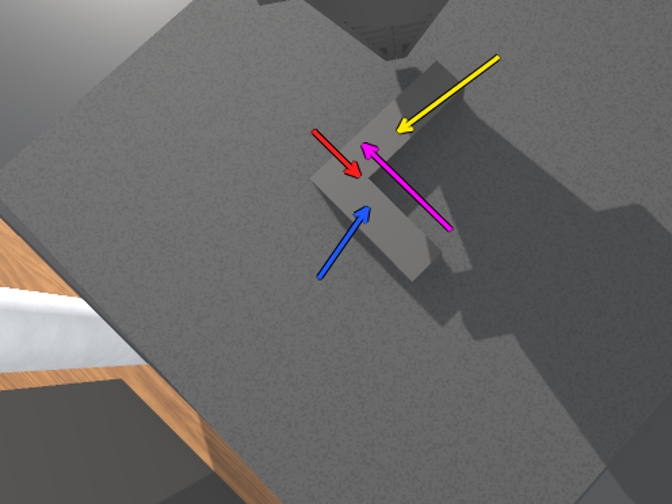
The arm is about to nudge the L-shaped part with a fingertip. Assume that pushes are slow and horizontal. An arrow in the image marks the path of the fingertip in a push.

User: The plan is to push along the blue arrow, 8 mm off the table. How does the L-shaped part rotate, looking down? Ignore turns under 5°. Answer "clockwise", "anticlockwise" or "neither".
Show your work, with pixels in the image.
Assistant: The push goes from (319, 277) to (366, 208).
In the image, it goes mostly up.
The center of mass is at (389, 171).
The push's line passes through the center of mass.
Pushing up, through the center of mass, slides it with almost no turn.
Answer: neither
